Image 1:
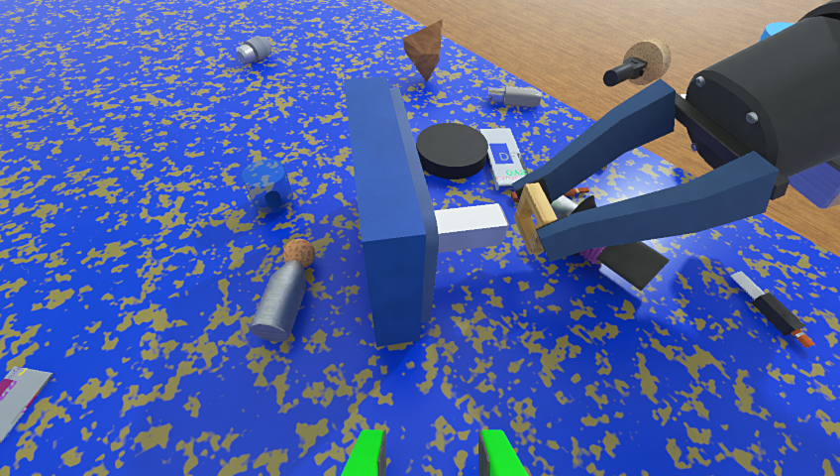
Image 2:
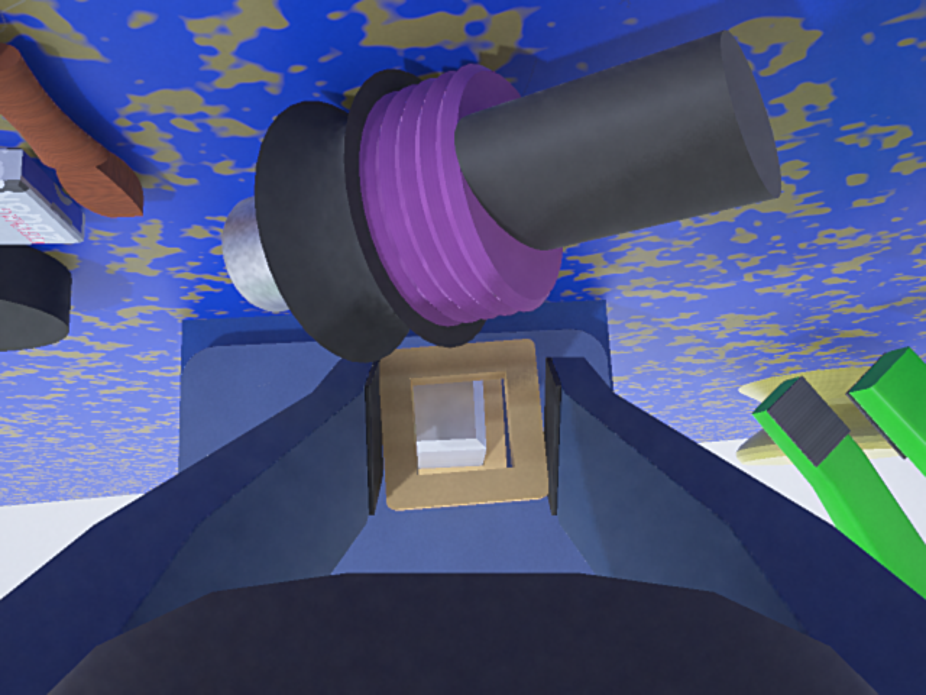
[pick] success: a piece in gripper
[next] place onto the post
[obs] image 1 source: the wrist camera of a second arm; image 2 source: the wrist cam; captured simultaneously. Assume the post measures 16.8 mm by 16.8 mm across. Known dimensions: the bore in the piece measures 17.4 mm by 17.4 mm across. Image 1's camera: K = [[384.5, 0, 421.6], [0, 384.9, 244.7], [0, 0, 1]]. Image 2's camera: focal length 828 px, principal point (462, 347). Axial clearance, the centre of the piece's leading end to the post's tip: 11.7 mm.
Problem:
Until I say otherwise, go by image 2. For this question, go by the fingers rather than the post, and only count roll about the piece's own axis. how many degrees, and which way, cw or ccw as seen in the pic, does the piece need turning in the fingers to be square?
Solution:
5° cw
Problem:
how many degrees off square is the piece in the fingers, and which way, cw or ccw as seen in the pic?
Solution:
5° ccw
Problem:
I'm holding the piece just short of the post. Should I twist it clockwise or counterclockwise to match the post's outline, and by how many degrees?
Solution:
Clockwise, 2 degrees.
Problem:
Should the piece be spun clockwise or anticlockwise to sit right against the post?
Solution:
clockwise
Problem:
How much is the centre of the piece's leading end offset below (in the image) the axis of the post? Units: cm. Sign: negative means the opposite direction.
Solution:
0.53
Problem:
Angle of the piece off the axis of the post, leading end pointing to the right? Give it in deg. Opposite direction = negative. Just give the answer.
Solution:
0
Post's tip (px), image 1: (503, 223)
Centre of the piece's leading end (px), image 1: (527, 219)
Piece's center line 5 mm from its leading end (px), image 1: (535, 218)
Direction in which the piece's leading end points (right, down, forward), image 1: [-0.98, 0.12, -0.13]
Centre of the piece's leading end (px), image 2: (462, 427)
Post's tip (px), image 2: (443, 408)
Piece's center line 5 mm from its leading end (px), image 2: (462, 424)
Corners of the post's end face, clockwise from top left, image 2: (410, 379), (472, 376), (476, 438), (412, 441)
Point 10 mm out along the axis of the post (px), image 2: (441, 401)
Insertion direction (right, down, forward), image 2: [0.00, 0.22, 0.98]
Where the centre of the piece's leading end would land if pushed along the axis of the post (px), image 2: (462, 434)
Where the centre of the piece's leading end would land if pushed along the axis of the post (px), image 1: (507, 222)
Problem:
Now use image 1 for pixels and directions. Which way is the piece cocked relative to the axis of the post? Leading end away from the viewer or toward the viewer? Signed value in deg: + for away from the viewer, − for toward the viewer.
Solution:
0
